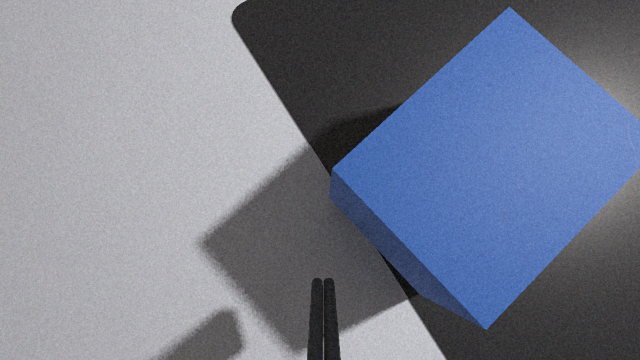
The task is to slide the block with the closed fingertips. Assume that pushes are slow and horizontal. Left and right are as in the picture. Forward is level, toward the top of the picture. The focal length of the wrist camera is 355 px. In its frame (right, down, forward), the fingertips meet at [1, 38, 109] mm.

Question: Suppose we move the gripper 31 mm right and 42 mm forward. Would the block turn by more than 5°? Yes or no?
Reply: Yes
